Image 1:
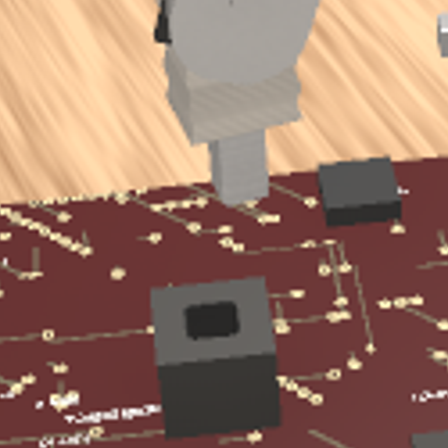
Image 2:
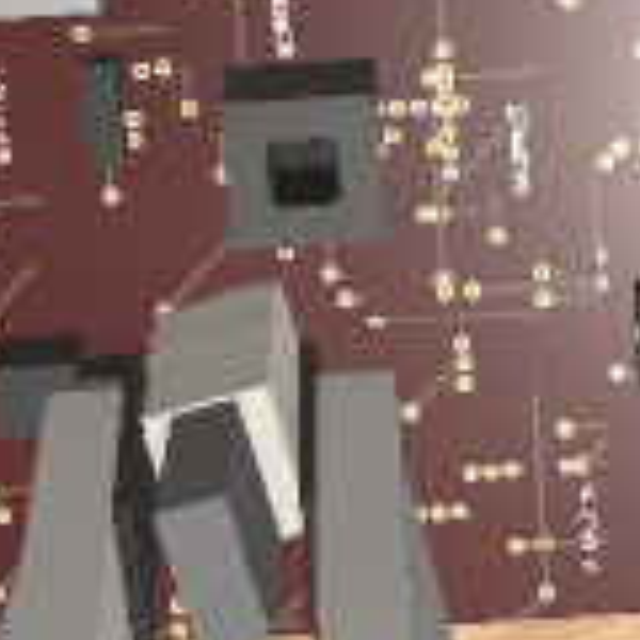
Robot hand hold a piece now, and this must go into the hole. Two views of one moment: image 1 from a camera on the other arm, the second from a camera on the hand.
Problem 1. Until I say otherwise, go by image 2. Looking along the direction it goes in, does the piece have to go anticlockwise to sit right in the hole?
No

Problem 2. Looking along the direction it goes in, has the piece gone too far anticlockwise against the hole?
Yes

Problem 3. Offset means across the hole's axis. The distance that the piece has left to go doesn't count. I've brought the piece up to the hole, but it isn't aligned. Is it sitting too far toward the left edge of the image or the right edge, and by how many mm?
The left edge, 3.2 mm

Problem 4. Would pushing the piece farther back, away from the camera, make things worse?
Yes

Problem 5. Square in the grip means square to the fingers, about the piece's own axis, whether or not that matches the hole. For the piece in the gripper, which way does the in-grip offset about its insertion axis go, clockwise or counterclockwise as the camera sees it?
counterclockwise
